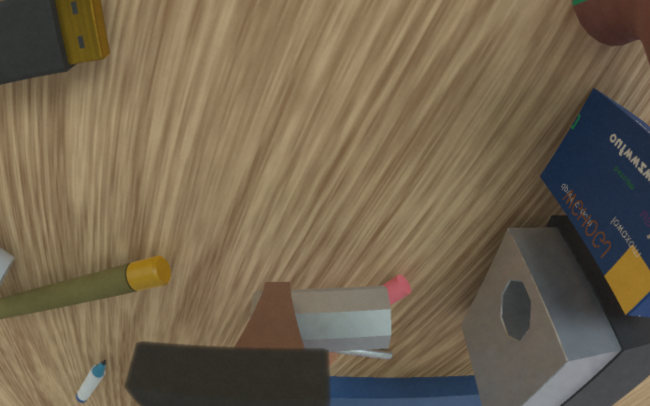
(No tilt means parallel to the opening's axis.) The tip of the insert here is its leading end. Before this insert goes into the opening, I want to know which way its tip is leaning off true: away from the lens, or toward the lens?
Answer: Toward the lens

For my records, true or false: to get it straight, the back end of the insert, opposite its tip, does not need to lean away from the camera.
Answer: True

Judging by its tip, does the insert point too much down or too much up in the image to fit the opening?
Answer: up

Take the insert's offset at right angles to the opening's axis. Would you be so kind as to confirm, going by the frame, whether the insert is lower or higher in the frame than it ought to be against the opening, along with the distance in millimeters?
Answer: Higher, 0.6 mm

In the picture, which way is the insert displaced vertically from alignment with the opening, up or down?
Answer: Up
